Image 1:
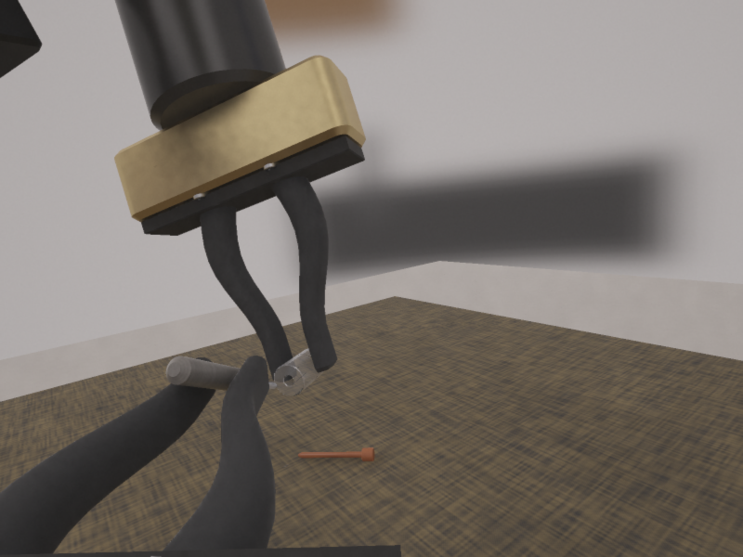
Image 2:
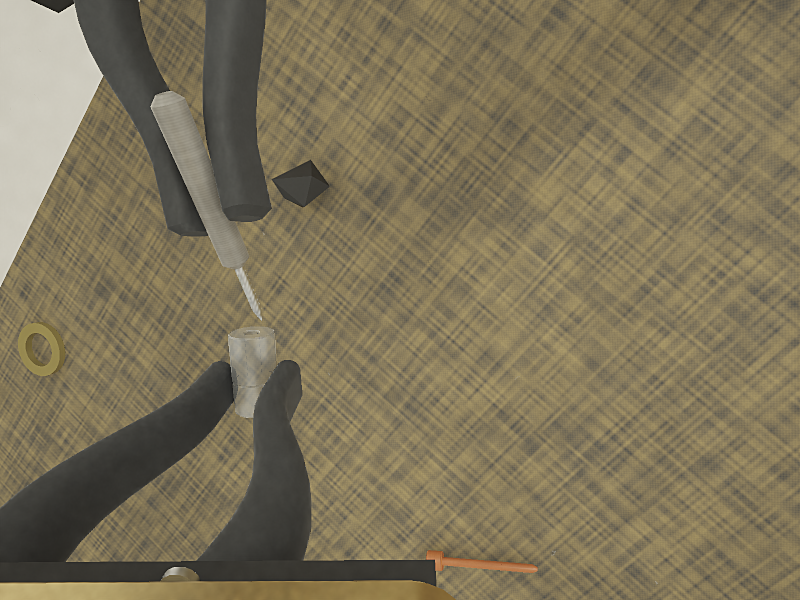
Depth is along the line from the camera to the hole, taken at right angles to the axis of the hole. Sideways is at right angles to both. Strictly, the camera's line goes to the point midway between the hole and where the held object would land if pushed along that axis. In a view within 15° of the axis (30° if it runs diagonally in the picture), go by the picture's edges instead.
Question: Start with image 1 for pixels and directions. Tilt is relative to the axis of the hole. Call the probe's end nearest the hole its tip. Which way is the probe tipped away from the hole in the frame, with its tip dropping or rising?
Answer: dropping

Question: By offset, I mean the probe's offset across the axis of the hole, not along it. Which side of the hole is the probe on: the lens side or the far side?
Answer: the far side

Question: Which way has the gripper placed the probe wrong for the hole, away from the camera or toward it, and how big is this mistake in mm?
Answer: Away from the camera, 3.0 mm.

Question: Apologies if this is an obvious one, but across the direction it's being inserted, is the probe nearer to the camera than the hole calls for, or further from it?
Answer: further

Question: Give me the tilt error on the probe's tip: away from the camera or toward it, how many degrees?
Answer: Away from the camera, 17°
